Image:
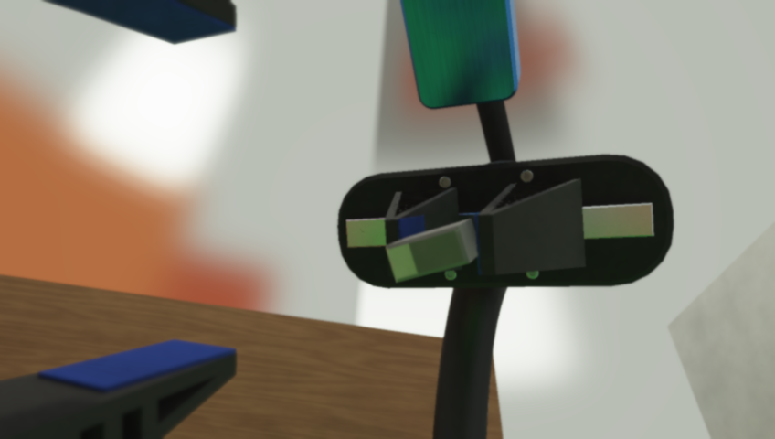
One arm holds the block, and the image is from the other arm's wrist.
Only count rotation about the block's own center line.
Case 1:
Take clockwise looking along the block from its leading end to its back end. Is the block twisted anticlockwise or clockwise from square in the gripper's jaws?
Anticlockwise

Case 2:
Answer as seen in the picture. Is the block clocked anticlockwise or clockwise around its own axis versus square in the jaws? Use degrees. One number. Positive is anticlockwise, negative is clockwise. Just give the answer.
+13

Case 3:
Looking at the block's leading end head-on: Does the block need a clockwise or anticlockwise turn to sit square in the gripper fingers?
Clockwise

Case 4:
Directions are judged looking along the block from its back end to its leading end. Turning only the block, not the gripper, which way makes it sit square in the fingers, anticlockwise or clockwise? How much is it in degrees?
13° anticlockwise
